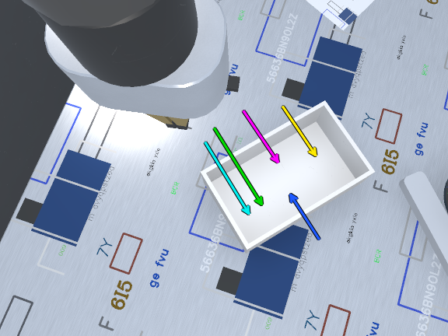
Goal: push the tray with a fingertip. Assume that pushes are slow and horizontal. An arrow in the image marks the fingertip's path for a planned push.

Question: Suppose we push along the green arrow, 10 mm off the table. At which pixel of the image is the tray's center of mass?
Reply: (284, 179)

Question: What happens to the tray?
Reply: It slides, and turns counterclockwise by about 40° (seen from above).
